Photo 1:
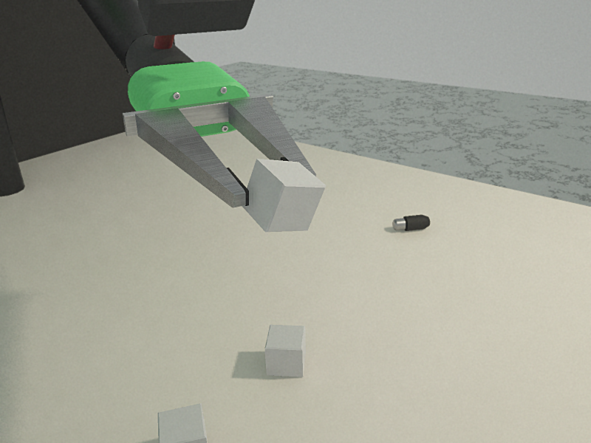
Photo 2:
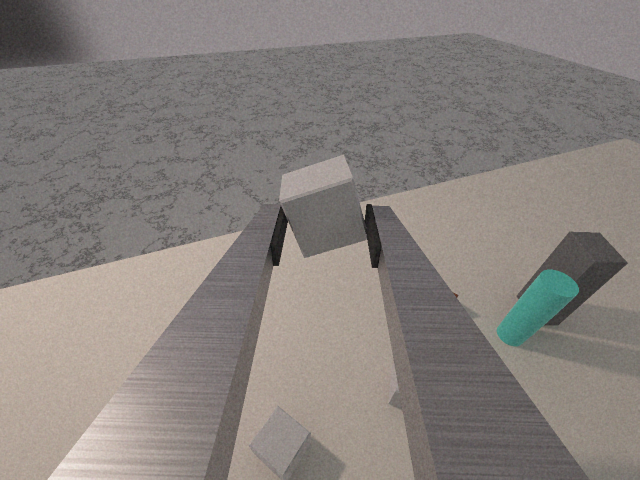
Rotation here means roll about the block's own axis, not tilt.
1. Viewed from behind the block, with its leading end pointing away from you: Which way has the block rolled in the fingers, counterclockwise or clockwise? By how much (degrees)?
counterclockwise, 18°
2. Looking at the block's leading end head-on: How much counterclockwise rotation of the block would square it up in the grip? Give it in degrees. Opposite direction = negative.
18
